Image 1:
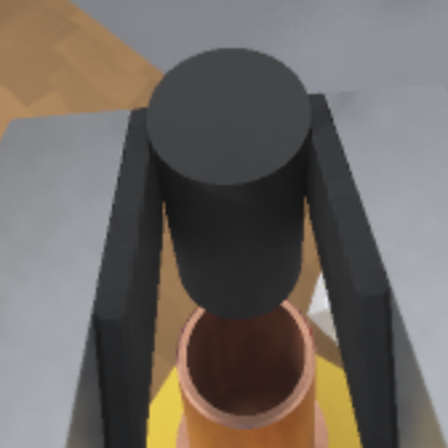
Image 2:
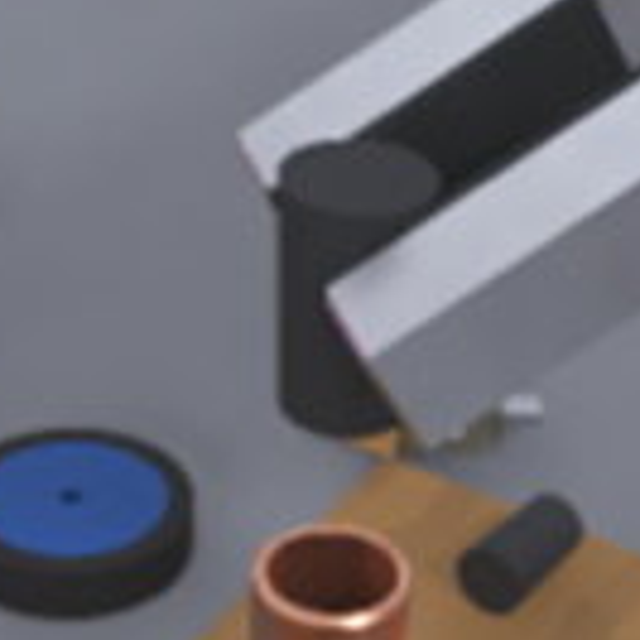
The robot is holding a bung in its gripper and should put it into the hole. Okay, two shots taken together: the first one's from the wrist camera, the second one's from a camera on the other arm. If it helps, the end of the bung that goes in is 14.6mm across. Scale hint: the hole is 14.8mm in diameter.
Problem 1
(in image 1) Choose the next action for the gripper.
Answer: It's lined up and straight, so guide it straight in.
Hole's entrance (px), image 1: [245, 352]
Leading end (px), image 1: [239, 257]
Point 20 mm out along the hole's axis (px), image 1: [239, 268]
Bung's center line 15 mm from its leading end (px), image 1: [233, 178]
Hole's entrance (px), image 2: [332, 572]
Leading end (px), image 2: [344, 401]
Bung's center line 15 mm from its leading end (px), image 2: [352, 274]
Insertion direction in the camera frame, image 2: [-0.10, 0.80, 0.59]
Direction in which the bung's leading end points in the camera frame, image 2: [-0.10, 0.80, 0.59]
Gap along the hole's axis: 0.0222 m
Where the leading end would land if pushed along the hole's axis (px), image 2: [332, 571]
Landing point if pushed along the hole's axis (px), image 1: [246, 352]
